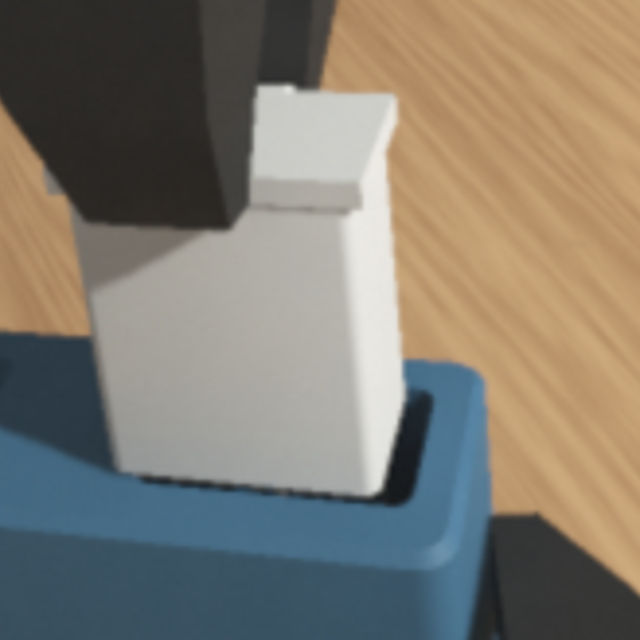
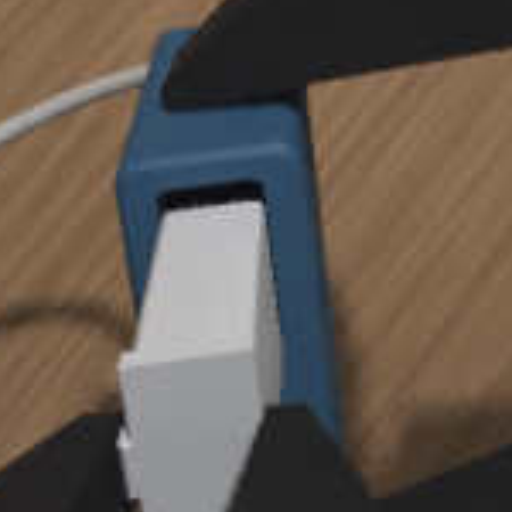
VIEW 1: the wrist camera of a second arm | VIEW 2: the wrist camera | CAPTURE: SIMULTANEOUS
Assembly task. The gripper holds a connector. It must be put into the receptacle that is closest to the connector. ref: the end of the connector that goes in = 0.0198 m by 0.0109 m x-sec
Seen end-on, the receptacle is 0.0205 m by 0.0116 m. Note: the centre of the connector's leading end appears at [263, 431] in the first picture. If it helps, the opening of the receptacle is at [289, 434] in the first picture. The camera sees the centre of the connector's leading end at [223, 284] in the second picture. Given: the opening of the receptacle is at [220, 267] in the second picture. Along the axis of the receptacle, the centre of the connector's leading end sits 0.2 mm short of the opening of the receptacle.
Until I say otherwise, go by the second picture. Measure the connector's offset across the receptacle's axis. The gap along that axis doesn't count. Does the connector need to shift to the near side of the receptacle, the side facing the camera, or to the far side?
near

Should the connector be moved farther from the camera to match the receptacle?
No
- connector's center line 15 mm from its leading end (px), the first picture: [241, 260]
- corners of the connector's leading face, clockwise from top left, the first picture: [163, 371], [406, 390], [378, 500], [110, 474]
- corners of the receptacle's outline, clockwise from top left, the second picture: [153, 192], [262, 177], [283, 339], [179, 355]
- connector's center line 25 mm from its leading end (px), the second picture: [202, 458]
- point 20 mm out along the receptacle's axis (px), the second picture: [205, 398]
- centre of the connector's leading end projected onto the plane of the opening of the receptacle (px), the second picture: [223, 283]
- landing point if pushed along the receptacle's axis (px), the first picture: [263, 433]

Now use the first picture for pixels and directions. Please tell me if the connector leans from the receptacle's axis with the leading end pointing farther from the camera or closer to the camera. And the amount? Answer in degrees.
0°
